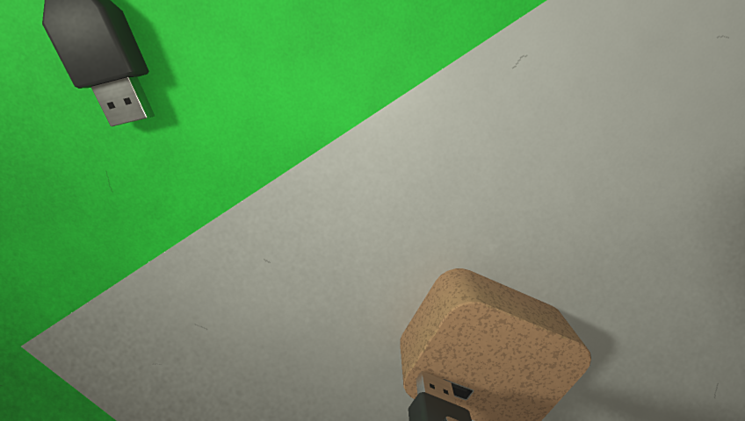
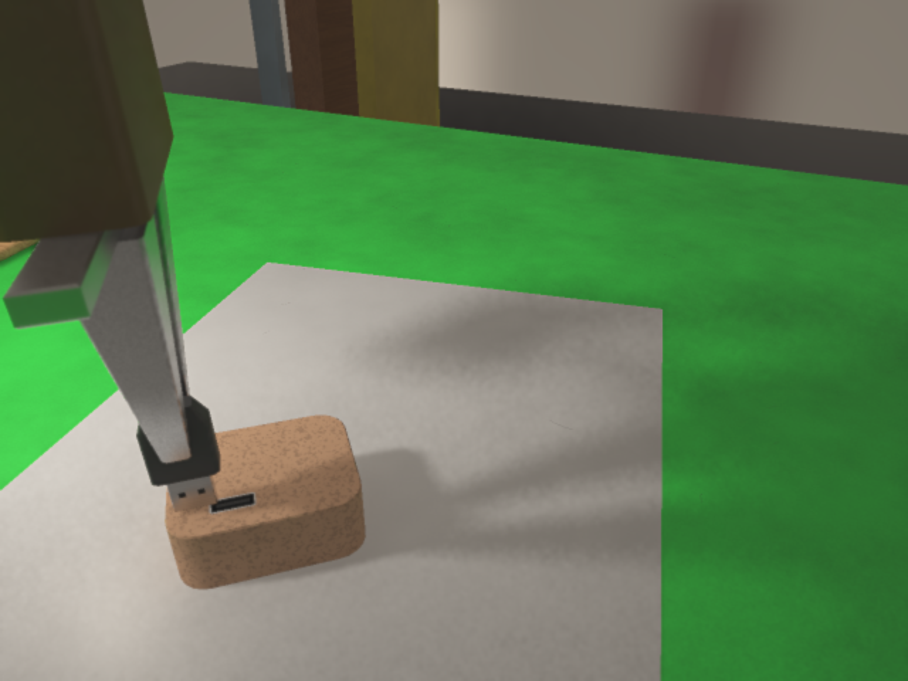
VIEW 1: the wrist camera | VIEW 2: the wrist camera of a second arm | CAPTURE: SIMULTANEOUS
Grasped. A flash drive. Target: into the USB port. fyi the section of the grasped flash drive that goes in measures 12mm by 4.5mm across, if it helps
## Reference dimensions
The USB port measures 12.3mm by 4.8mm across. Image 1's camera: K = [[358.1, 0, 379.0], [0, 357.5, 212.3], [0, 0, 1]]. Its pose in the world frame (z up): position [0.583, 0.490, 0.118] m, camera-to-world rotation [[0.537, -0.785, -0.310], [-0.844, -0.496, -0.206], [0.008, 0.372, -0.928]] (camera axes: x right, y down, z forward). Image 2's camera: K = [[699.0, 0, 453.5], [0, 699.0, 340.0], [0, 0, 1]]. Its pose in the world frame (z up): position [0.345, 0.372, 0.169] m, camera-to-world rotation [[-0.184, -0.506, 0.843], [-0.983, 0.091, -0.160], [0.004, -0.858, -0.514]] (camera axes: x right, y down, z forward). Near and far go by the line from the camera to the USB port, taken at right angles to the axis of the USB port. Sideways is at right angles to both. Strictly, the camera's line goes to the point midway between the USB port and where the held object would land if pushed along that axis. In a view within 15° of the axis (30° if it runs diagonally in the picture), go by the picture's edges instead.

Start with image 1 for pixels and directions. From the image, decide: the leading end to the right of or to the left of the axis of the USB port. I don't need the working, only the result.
left
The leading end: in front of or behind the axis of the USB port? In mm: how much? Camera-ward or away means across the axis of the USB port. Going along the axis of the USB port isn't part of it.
in front, 7 mm
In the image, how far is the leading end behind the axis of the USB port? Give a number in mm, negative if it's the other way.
-7
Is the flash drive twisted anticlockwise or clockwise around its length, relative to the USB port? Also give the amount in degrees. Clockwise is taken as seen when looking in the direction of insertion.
clockwise, 1°
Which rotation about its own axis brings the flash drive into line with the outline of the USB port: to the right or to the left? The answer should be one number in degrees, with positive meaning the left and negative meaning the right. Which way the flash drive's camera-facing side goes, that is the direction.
1
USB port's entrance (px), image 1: (454, 389)
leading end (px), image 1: (433, 380)
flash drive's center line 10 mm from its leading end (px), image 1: (437, 404)
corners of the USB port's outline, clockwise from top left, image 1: (443, 379), (473, 390), (466, 399), (436, 388)
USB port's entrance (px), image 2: (232, 503)
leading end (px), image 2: (196, 503)
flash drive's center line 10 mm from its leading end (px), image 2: (188, 476)
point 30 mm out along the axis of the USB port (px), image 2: (215, 422)
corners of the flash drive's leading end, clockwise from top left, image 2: (175, 502), (217, 493), (217, 503), (174, 512)
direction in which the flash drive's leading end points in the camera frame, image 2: [0.04, 0.87, 0.49]
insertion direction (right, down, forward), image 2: [0.00, 0.86, 0.51]
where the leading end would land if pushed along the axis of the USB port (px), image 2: (197, 506)
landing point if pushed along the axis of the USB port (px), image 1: (432, 377)
